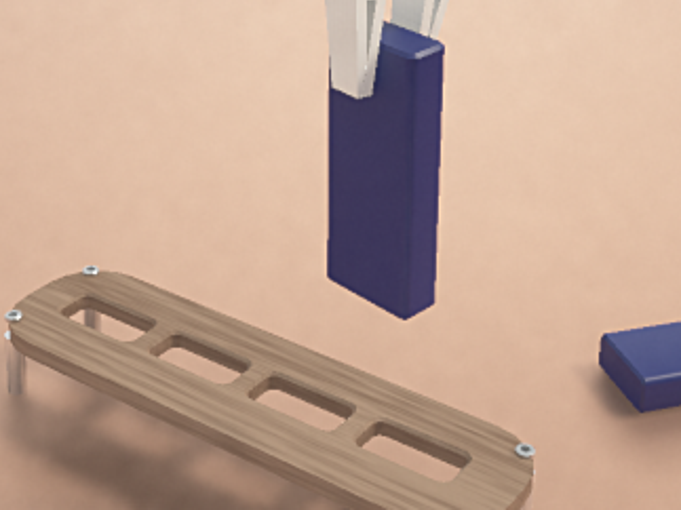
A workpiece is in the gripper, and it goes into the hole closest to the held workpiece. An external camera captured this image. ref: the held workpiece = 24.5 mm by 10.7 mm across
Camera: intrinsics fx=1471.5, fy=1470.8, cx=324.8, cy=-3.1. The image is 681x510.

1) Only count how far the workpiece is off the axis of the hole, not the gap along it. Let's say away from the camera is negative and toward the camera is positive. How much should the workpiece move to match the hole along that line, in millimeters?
-1.4 mm
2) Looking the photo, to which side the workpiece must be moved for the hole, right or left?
Right
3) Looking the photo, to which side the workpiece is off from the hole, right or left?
Left
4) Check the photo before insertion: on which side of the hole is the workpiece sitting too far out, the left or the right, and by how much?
The left, 8.2 mm
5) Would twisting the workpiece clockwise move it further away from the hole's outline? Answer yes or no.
Yes
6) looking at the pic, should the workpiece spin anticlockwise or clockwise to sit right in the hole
anticlockwise
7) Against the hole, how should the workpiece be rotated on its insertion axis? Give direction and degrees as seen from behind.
Anticlockwise 11.0°
